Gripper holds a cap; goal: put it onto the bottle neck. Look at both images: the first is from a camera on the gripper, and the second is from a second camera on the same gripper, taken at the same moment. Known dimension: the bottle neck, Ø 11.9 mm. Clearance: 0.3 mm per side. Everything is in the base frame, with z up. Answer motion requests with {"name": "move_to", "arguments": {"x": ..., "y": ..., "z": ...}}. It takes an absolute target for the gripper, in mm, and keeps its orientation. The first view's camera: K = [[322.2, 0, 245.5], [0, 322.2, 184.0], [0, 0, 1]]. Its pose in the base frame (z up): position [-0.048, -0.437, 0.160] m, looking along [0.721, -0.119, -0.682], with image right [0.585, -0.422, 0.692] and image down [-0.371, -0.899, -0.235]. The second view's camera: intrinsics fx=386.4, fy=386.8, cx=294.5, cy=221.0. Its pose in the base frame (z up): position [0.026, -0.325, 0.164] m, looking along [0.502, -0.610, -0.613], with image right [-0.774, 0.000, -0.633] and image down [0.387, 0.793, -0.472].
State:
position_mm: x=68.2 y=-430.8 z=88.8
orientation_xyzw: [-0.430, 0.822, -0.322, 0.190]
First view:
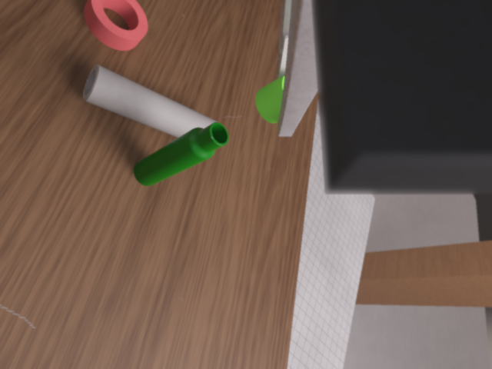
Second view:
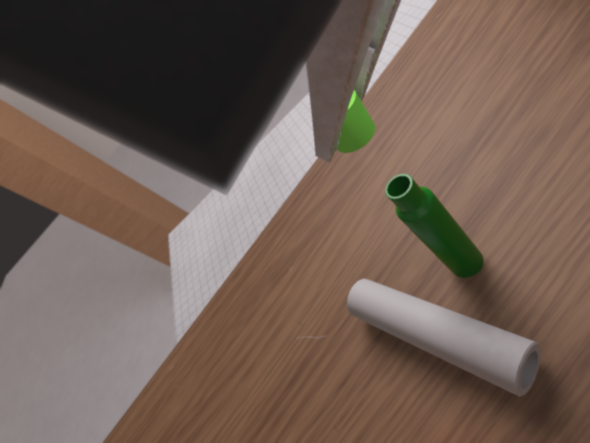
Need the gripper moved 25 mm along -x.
{"name": "move_to", "arguments": {"x": 43.2, "y": -430.8, "z": 88.8}}

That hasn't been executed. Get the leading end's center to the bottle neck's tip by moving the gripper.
{"name": "move_to", "arguments": {"x": 68.7, "y": -431.3, "z": 56.4}}
